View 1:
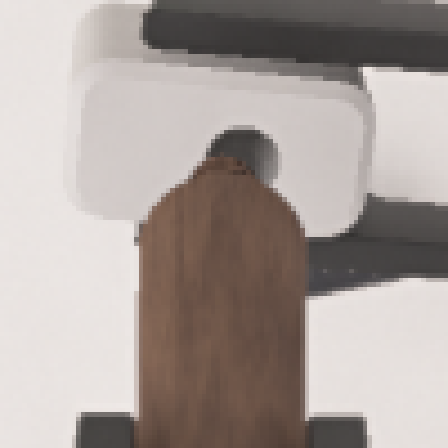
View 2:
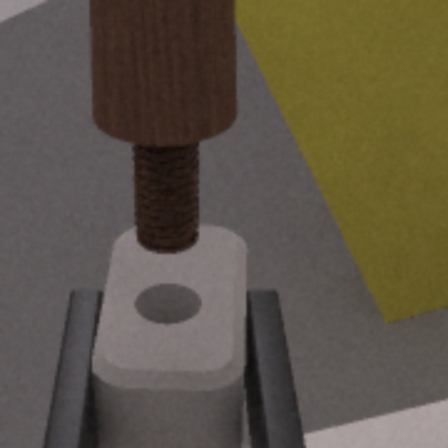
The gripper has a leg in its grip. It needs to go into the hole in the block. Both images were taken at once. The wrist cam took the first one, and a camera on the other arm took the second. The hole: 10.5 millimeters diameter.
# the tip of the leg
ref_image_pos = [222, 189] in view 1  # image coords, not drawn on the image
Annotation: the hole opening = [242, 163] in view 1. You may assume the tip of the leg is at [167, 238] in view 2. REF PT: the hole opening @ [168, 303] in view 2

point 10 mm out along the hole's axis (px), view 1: [246, 189]
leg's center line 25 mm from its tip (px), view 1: [222, 264]
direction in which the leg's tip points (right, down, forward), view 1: [0.00, -0.48, 0.88]
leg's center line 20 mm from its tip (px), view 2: [164, 120]
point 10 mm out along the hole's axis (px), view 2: [167, 251]
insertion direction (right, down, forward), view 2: [0.01, 0.81, 0.59]
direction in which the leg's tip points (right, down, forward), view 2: [0.01, 0.83, 0.55]
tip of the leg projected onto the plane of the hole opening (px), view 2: [168, 291]
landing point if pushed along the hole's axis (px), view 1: [219, 162]
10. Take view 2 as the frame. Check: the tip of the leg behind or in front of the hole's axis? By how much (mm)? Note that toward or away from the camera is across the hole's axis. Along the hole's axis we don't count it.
behind, 3.1 mm
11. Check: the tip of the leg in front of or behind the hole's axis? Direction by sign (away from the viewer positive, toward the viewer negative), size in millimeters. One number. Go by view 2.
3.1
